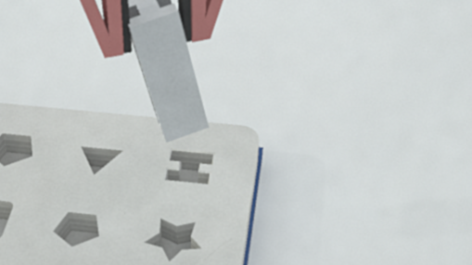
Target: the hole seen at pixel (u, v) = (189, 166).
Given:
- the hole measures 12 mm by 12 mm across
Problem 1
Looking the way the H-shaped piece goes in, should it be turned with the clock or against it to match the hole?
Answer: With it

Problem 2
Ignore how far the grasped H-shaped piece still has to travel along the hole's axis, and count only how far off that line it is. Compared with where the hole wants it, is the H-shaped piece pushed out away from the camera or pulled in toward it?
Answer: Pulled in

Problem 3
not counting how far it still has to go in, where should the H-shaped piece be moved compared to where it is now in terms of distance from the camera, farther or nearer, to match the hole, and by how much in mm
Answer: farther, 12.0 mm

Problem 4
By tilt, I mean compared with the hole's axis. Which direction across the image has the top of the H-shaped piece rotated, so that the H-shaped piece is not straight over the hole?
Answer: Left

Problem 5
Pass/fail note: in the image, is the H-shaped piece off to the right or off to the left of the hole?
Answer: Off to the left

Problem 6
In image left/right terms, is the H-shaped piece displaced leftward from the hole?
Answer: Yes

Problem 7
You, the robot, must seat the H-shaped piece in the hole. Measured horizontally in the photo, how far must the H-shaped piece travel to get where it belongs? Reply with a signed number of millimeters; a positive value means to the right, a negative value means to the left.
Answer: +1.8 mm
